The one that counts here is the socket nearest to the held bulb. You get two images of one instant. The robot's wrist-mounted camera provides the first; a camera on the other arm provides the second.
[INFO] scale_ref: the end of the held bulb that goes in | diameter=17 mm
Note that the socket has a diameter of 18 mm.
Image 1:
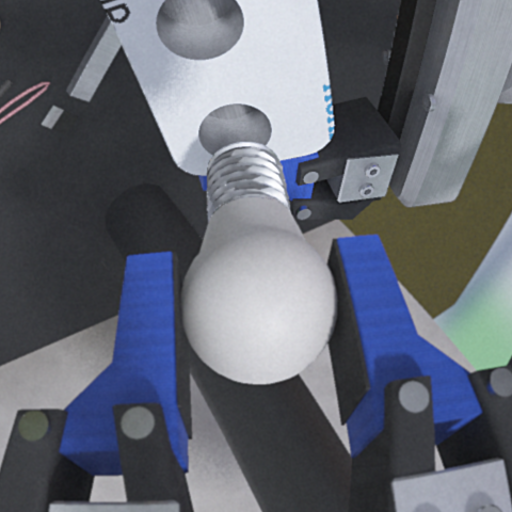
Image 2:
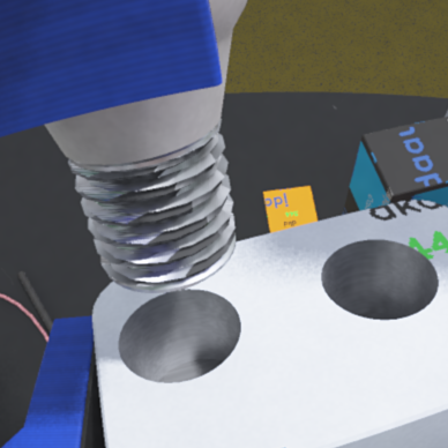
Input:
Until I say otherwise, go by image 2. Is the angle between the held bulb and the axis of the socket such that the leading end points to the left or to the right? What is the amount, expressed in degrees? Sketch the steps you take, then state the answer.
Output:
Leading end at (169, 250)
10 mm back along its center line: (153, 181)
If it were straight, that would be at (150, 182)
The difference has a component of 2.7 px to the right
At about 9.03 px/mm, that's 2.7 / 9.03 = 0.3 mm
Its tail end leans asin(0.3 / 10) = 2° that way, so its leading end points to the left
Answer: 2° left

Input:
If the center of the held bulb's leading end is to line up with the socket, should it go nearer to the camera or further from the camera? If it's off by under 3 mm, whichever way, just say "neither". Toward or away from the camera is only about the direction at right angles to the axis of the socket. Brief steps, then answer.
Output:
Image 2: leading end at (169, 250), socket at (178, 332)
Image 1: leading end at (244, 169), socket at (235, 133)
Let g be the gap along the axis, d the offset away from image 2's camera, and s the offset to the right in image 2
s ≈ 1.9 mm
In image 2 it looks 9.8 mm out along the axis: 0.7 g + 0.72 d - 0.01 s = 9.8
In image 1 it looks 0.6 mm across the axis (right is positive): -0.99 d - 0.12 s = 0.6
Solving: g = 14.9 mm, d = -0.8 mm
Answer: neither

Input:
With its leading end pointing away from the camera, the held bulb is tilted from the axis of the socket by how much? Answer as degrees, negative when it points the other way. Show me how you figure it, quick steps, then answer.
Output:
Leading end at (169, 250)
10 mm back along its center line: (153, 181)
If it were straight, that would be at (150, 182)
The difference has a component of 0.8 px further from the camera
At about 4.38 px/mm, that's 0.8 / 4.38 = 0.2 mm
Its tail end leans asin(0.2 / 10) = 1° that way, so its leading end points nearer to the camera
Answer: -1

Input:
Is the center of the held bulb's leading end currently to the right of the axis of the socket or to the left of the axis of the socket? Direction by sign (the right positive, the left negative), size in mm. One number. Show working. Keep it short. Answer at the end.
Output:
Leading end at (169, 250), socket at (178, 332)
Gap along the axis ≈ 15.0 mm
Pushed straight in, it lands at (193, 332)
Its miss has a component of 13.6 px to the right
Scale that way ≈ 7.05 px/mm
Offset = 13.6 / 7.05 = 1.9 mm
Answer: +1.9
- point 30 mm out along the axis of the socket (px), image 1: (249, 227)
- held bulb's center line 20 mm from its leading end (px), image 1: (252, 239)
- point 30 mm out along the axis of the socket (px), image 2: (121, 145)
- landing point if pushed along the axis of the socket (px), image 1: (236, 126)

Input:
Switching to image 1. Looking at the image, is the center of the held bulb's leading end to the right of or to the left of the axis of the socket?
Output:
right
